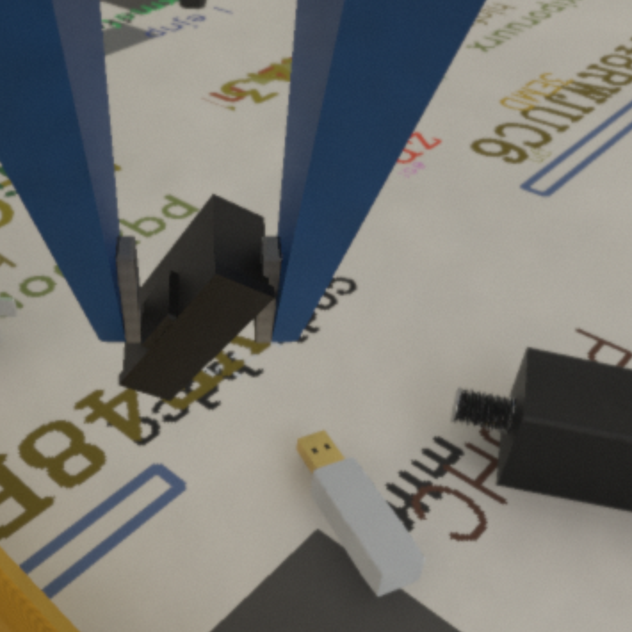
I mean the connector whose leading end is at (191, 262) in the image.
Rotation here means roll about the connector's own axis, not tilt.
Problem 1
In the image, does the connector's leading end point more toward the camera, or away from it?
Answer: away
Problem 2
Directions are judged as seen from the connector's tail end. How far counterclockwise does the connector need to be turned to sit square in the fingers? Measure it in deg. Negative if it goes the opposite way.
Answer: +30
